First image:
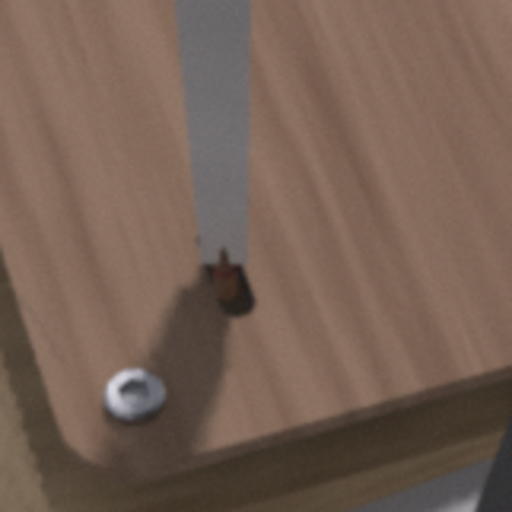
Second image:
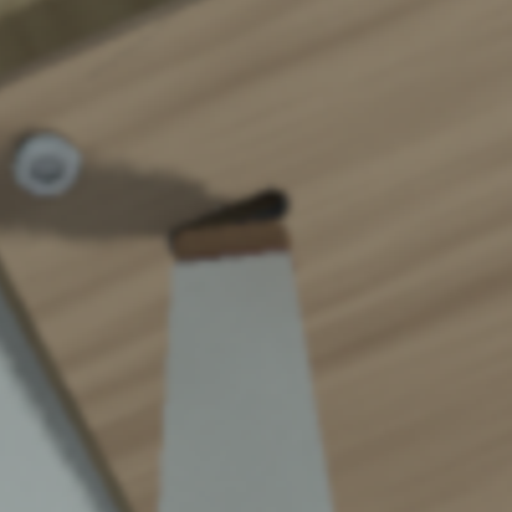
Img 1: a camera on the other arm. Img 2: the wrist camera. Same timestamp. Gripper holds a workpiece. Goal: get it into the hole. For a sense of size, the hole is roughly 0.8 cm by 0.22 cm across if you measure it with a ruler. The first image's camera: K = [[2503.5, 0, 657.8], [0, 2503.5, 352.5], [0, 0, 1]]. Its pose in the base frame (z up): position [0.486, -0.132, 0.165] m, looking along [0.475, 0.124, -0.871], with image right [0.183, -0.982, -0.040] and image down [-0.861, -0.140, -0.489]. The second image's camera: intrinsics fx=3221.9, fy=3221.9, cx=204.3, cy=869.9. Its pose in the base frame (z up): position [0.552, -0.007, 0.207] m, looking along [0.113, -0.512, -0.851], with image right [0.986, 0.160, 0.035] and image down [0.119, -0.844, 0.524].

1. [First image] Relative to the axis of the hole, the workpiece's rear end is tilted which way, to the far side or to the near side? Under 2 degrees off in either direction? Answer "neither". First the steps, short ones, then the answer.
If it were straight, the workpiece would be seen about 35° from end-on
It's seen about 30° from end-on
Its rear end leans 35 - 30 = 5° to the near side, so its leading end points to the far side
Answer: Near side
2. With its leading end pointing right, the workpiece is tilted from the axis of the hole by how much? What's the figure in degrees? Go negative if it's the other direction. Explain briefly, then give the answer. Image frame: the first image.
Leading end at (224, 257)
20 mm back along its center line: (218, 101)
If it were straight, that would be at (211, 82)
The difference has a component of 5.4 px right
At about 15.58 px/mm, that's 5.4 / 15.58 = 0.3 mm
Its rear end leans asin(0.3 / 20) = 1° that way, so its leading end points left
Answer: -1
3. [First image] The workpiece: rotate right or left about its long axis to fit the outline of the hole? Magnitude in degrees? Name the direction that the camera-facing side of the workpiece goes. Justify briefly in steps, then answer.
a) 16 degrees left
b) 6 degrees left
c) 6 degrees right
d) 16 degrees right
Across its leading end, its midline runs from (213, 257) to (236, 256)
Matched to the hole, that would run from (213, 260) to (236, 254)
So it's rolled about 16° left
Answer: d
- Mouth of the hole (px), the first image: (225, 270)
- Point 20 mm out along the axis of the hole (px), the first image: (212, 99)
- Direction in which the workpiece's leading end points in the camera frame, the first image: [-0.13, 0.47, 0.87]
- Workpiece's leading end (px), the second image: (231, 236)
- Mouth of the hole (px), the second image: (228, 223)
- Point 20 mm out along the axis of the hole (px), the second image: (262, 387)
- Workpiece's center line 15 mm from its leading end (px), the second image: (238, 365)
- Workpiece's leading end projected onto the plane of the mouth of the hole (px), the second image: (228, 223)
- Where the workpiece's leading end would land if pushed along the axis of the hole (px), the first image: (225, 270)
